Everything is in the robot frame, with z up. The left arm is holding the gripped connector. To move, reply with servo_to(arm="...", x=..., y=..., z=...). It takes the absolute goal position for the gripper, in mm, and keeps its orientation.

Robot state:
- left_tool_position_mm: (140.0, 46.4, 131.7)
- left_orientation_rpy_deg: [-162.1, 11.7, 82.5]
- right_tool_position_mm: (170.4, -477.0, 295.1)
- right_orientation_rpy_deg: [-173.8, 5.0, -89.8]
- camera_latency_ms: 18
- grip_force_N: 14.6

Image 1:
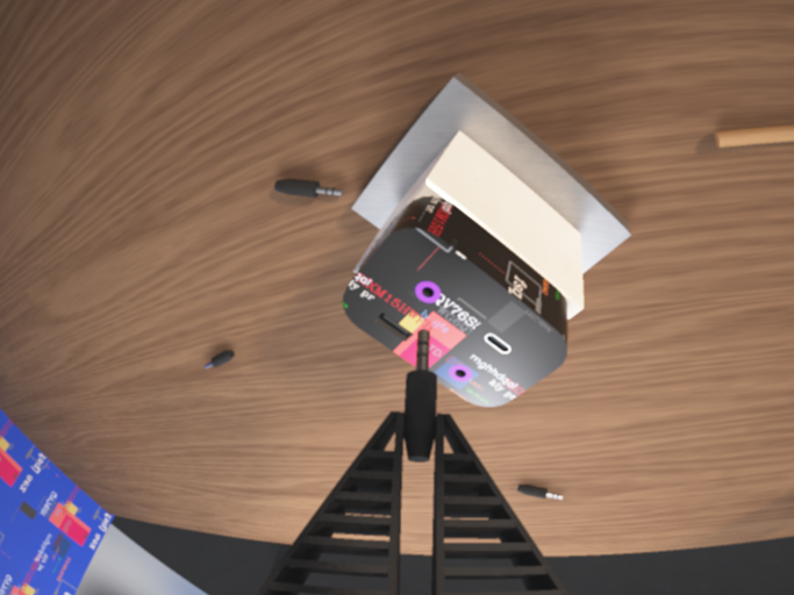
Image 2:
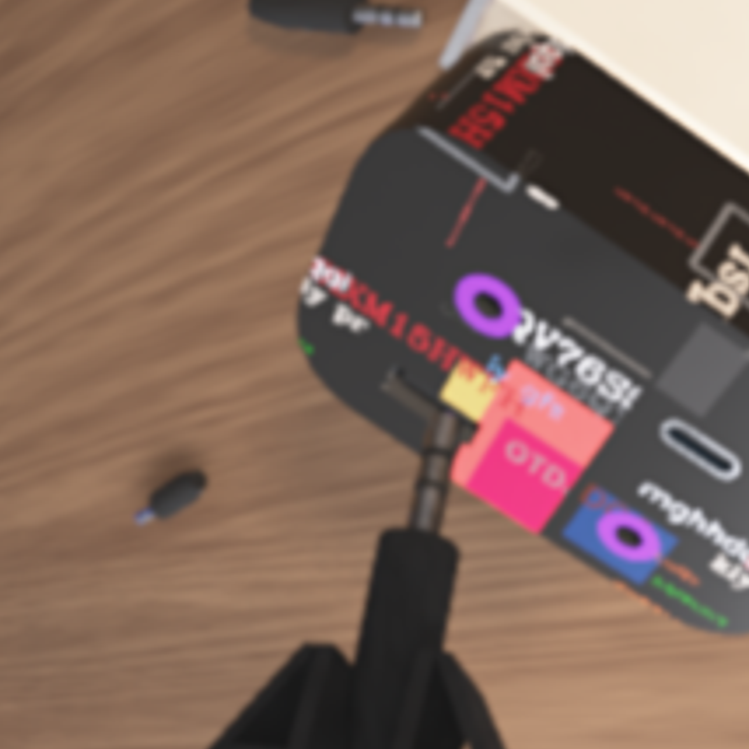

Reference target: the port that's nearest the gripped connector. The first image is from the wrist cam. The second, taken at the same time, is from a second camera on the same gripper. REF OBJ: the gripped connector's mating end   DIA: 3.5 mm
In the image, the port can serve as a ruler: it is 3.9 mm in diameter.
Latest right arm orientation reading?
[-173.8, 5.0, -89.8]
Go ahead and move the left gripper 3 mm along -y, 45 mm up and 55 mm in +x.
servo_to(arm="left", x=195.0, y=43.4, z=176.7)
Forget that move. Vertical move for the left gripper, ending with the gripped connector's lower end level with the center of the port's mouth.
servo_to(arm="left", x=140.0, y=46.4, z=117.0)
